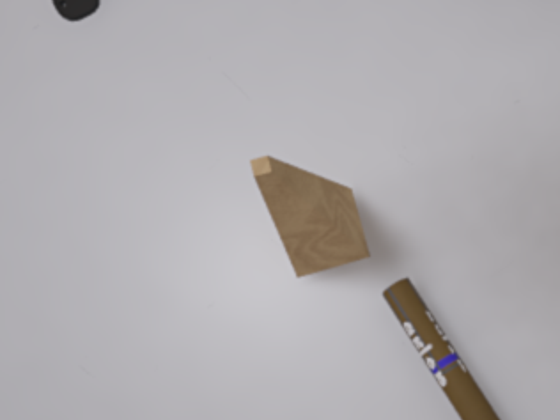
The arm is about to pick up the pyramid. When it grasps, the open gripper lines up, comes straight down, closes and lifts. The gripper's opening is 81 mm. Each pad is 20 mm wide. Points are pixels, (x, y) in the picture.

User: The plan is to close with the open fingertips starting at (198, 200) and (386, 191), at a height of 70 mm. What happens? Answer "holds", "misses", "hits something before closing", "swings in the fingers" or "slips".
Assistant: holds
